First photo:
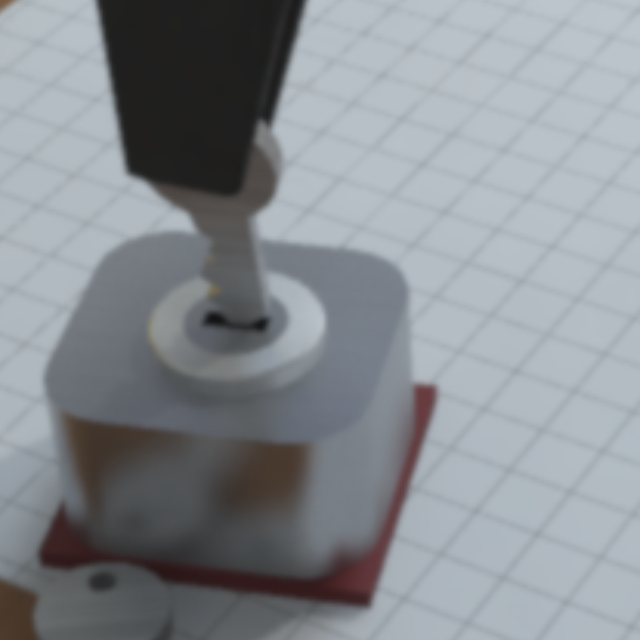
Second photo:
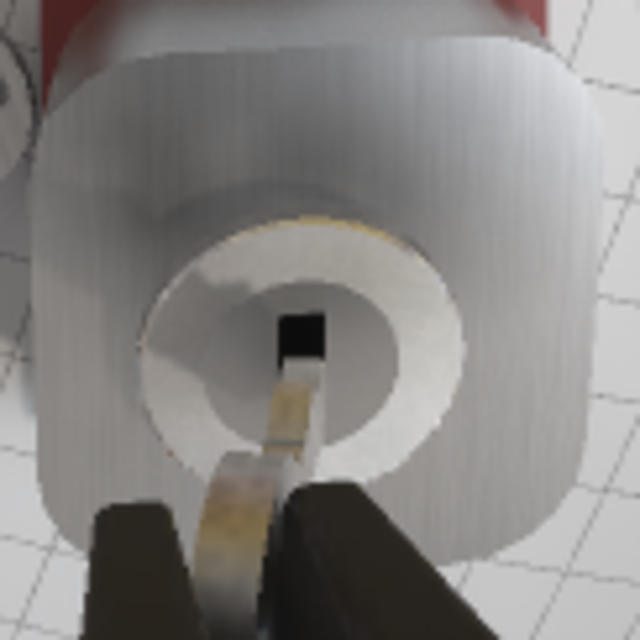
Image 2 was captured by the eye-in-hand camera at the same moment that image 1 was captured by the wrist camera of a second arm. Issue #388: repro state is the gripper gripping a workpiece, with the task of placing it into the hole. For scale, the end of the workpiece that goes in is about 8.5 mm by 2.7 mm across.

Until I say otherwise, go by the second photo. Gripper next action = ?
Tilt the workpiece's rear end 10° right, pivoting on its tip. Move the workpiece 0.7 mm closer to the camera. Then push it straight in.
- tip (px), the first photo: [241, 317]
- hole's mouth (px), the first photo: [236, 321]
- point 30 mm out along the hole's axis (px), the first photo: [216, 141]
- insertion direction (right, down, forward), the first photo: [0.01, 0.75, 0.66]
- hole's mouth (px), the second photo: [301, 368]
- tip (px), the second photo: [309, 377]
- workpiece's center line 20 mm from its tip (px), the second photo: [270, 513]
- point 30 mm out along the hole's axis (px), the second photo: [330, 586]
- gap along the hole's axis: 0.4 mm
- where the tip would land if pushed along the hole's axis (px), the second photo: [308, 375]
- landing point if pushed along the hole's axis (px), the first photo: [241, 319]
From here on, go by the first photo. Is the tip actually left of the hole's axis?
no
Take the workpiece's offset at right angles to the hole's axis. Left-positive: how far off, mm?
-0.8 mm
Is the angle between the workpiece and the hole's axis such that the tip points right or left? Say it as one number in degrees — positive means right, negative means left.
3
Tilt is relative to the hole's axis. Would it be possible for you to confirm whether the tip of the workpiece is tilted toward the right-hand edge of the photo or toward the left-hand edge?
It is tilted toward the right-hand edge.
